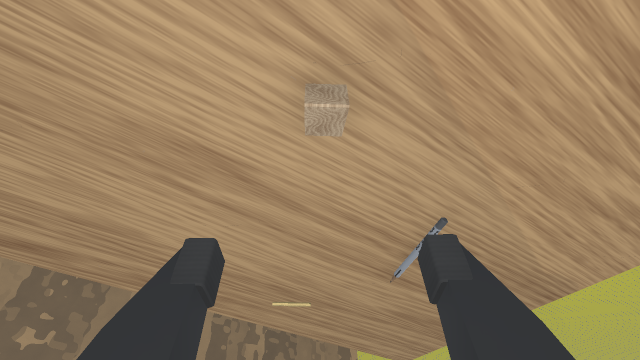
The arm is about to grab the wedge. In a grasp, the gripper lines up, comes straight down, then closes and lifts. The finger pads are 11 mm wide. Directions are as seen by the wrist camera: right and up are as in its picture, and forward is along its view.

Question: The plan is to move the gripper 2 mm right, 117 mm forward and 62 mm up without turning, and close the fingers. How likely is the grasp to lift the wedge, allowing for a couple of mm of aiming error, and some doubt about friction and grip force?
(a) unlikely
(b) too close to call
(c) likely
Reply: b
